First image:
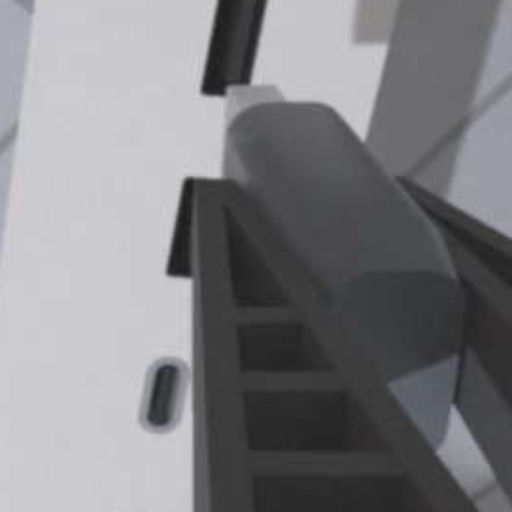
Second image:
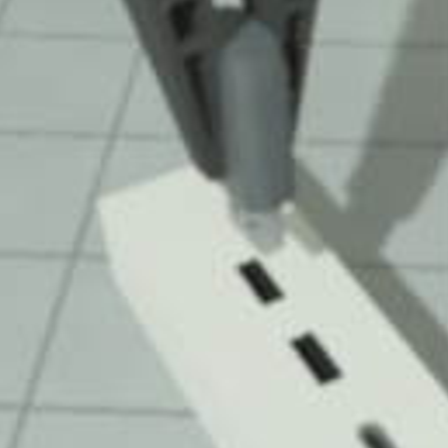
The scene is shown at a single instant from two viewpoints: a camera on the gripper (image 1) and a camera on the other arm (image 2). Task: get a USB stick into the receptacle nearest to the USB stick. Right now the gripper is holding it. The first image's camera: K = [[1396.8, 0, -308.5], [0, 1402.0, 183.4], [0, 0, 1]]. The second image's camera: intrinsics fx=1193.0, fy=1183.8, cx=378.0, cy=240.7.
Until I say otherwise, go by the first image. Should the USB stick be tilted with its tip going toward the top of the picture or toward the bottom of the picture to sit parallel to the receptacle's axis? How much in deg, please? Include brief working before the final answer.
Tip at [246, 143]
30 mm back along its center line: [337, 288]
If it were straight, that would be at [337, 296]
The difference has a component of 8.2 px toward the top of the picture
At about 11.79 px/mm, that's 8.2 / 11.79 = 0.7 mm
Its tail end leans asin(0.7 / 30) = 1° that way, so its tip points toward the bottom of the picture
Answer: Up, 1 deg
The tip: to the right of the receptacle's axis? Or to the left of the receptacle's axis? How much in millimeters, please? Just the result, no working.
Left, 1.8 mm
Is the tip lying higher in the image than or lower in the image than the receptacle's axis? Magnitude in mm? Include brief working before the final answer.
Tip at [246, 143], receptacle at [234, 41]
Gap along the axis ≈ 17.0 mm
Pushed straight in, it lands at [210, 81]
Its miss has a component of 41.6 px toward the bottom of the picture
Scale that way ≈ 9.07 px/mm
Offset = 41.6 / 9.07 = 4.6 mm
Answer: Lower, 4.6 mm
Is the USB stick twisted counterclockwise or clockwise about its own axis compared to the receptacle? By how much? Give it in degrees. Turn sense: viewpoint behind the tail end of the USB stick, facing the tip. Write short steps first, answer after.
Across its tip, its midline runs from [222, 144] to [271, 143]
Matched to the receptacle, that would run from [222, 142] to [271, 145]
So it's rolled about 6° counterclockwise
Answer: Counterclockwise, 6 deg
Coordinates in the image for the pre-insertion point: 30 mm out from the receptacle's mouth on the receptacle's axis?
[311, 154]
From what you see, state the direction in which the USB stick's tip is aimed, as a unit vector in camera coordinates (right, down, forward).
[0.13, -0.39, 0.91]
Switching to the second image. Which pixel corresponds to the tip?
[257, 234]
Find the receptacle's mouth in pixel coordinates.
[260, 281]
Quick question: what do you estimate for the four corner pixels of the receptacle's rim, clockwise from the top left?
[233, 266], [257, 256], [287, 297], [263, 307]
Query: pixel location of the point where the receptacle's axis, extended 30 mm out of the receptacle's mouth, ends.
[248, 160]
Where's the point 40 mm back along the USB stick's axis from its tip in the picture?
[235, 43]
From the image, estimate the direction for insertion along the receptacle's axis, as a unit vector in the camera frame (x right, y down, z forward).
[0.00, 0.72, 0.70]
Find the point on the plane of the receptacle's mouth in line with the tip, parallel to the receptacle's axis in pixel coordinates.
[263, 300]
